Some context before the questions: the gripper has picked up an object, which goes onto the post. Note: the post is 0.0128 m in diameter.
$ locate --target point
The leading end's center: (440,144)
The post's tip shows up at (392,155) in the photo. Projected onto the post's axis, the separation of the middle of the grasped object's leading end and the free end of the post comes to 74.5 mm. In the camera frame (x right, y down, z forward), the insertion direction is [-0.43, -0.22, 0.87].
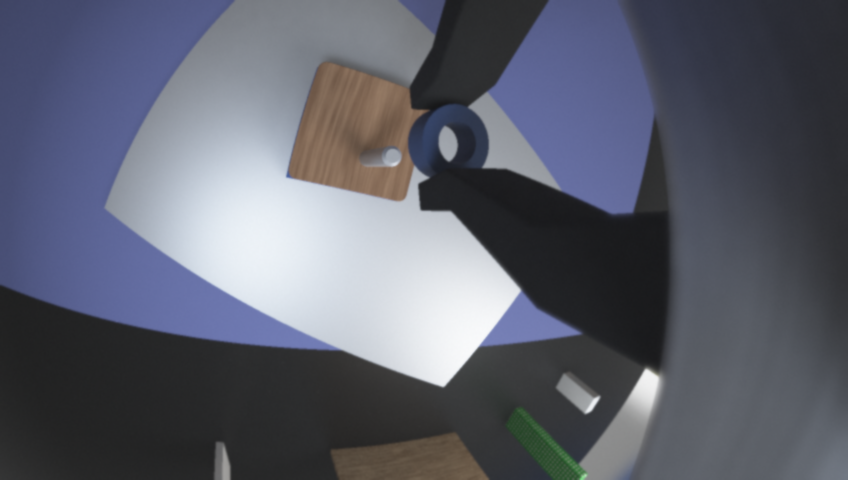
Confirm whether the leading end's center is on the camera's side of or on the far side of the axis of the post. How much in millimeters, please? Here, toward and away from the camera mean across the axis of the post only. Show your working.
Leading end at (440,144), post at (392,155)
Gap along the axis ≈ 74.5 mm
Pushed straight on, it lands at (380,152)
Its miss has a component of 11.6 px towards the camera
Scale that way ≈ 1.57 px/mm
Offset = 11.6 / 1.57 = 7.4 mm
So: camera's side, 7.4 mm
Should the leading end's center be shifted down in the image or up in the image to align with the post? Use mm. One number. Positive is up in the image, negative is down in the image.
-3.2
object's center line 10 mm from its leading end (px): (454,142)
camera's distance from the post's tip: 18.7 cm
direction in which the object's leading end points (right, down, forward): [-0.44, -0.22, 0.87]
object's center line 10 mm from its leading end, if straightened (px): (454,143)
